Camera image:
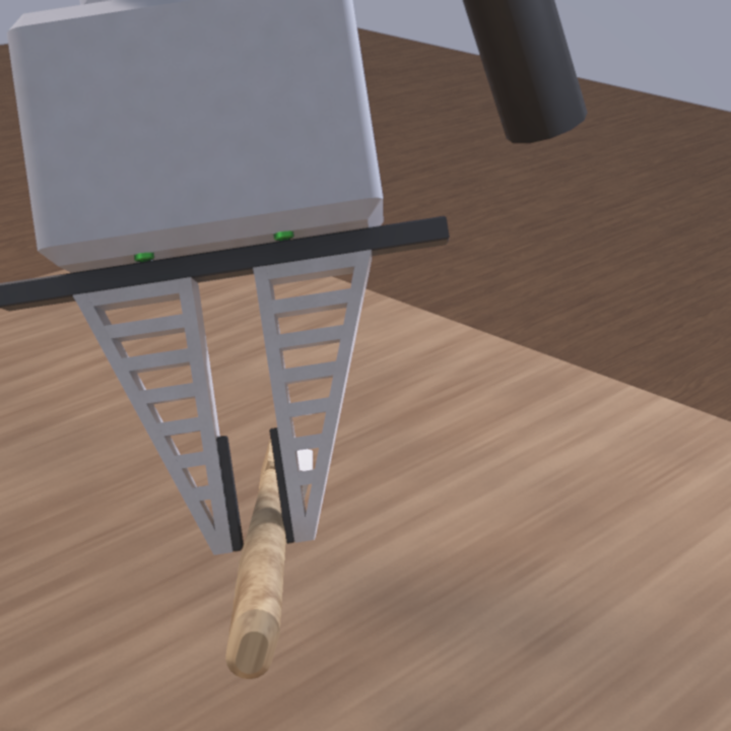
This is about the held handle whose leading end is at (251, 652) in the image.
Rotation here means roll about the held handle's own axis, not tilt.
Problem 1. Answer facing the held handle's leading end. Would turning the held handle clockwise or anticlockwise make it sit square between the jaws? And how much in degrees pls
24 deg anticlockwise
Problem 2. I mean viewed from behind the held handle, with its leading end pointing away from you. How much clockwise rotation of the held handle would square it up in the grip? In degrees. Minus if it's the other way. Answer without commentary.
24
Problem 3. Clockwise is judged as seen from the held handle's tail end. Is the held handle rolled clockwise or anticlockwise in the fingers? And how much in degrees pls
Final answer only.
24 deg anticlockwise
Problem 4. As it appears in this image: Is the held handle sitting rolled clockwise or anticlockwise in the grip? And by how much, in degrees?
24 deg clockwise
